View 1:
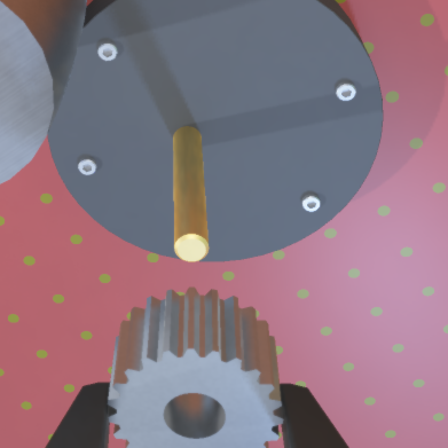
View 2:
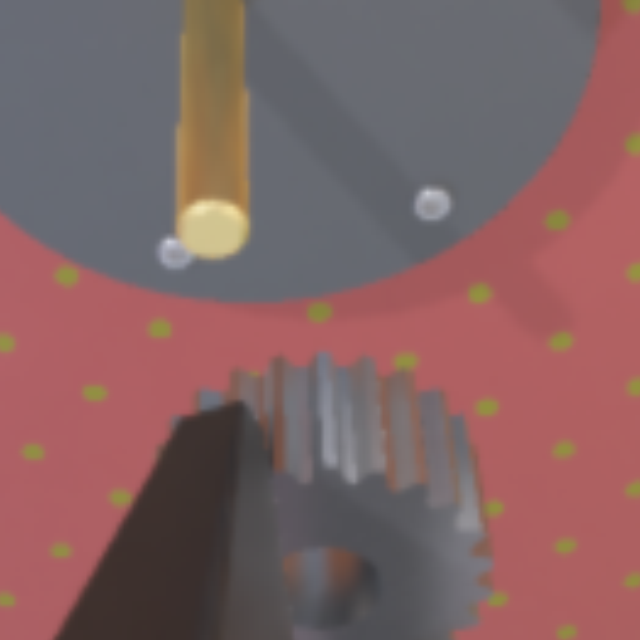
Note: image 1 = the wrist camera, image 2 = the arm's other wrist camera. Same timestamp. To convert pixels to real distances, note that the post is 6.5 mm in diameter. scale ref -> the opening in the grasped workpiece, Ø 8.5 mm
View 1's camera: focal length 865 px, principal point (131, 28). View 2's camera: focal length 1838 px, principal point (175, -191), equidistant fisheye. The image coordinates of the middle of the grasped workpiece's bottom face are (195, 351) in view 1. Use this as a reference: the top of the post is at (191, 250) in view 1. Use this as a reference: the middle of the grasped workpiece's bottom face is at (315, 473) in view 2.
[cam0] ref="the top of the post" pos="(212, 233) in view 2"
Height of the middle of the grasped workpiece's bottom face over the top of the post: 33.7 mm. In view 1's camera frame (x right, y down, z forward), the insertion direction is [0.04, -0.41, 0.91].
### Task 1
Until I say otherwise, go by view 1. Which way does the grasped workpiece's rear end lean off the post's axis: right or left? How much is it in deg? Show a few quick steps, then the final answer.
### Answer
Leading end at (195, 351)
10 mm back along its center line: (194, 405)
If it were straight, that would be at (197, 405)
The difference has a component of 2.6 px left
At about 7.26 px/mm, that's 2.6 / 7.26 = 0.4 mm
Its rear end leans asin(0.4 / 10) = 2° that way, so its leading end points right
=> Left, 2°
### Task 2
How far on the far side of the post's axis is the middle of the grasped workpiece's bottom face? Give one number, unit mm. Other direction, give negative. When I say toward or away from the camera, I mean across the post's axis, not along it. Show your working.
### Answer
View 1: leading end at (195, 351), post at (191, 250)
View 2: leading end at (315, 473), post at (212, 233)
Let g be the gap along the axis, d the offset away from view 1's camera, and s the offset to the right in view 1
s ≈ -0.1 mm
In view 1 it looks 14.5 mm out along the axis: 0.63 g + 0.78 d = 14.5
In view 2 it looks 7.6 mm across the axis (right is positive): -0.9 d + 0.44 s = 7.6
Solving: g = 33.5 mm, d = -8.5 mm
=> -8.5
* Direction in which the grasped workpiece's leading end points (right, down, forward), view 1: [0.07, -0.40, 0.91]
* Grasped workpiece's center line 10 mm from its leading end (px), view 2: (320, 570)
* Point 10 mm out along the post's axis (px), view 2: (212, 306)
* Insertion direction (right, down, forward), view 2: [0.02, -0.43, 0.90]
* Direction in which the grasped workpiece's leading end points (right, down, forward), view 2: [0.02, -0.39, 0.92]
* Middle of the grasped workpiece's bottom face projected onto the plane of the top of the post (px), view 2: (298, 199)
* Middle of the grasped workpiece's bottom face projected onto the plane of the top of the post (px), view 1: (189, 213)
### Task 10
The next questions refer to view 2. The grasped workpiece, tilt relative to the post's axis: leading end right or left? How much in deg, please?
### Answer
0°
